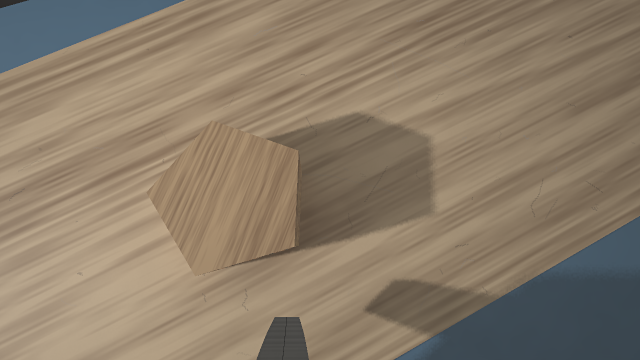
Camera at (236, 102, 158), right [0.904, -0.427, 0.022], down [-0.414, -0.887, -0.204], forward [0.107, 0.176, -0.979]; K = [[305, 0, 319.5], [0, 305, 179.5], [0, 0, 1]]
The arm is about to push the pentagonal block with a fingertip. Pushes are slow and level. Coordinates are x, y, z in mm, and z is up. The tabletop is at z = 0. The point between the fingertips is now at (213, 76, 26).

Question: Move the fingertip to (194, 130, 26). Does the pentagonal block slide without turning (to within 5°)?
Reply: No

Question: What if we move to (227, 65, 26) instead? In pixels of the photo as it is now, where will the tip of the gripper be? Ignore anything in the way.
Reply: (330, 339)

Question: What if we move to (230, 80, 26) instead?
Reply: (322, 298)

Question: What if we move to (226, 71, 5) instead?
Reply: (320, 312)

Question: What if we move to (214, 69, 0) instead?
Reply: (300, 325)
